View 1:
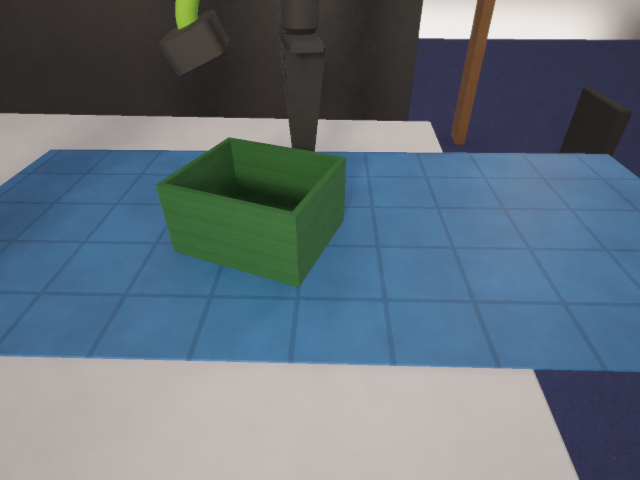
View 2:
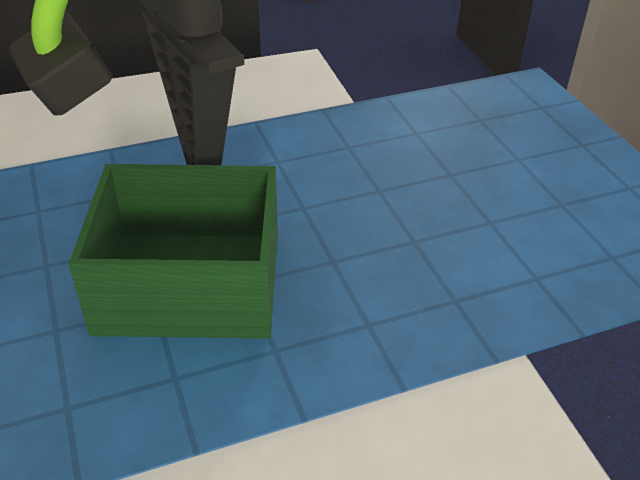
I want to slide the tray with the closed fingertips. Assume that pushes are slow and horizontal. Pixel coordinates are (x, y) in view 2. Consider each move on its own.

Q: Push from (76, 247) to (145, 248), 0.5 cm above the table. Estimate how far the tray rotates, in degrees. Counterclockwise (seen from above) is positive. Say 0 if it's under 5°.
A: -10

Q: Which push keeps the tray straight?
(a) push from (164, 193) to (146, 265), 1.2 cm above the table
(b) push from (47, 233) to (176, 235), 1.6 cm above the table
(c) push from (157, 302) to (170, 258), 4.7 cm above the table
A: (c)

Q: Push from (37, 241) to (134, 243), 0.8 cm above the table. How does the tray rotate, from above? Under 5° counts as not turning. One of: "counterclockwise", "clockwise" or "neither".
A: clockwise

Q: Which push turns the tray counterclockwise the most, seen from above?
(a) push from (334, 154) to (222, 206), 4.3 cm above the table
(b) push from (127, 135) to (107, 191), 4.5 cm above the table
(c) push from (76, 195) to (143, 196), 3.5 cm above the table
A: (b)

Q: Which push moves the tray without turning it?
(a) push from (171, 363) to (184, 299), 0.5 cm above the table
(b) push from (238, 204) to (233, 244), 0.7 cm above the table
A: (a)
